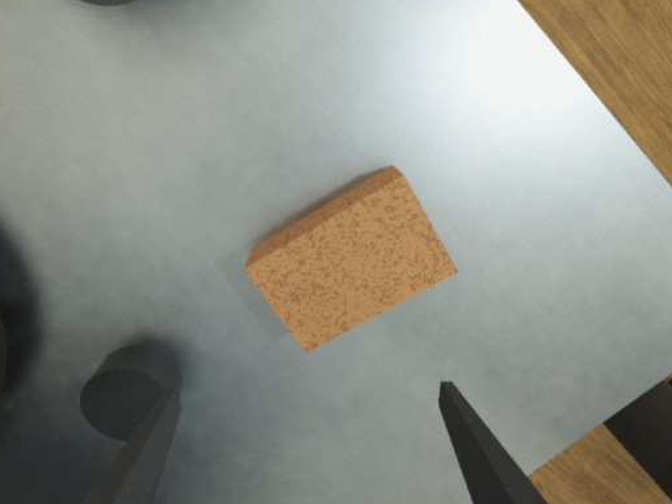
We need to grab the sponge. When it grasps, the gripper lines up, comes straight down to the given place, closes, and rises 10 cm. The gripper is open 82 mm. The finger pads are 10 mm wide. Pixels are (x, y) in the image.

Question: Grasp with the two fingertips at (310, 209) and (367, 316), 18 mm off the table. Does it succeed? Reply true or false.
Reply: true
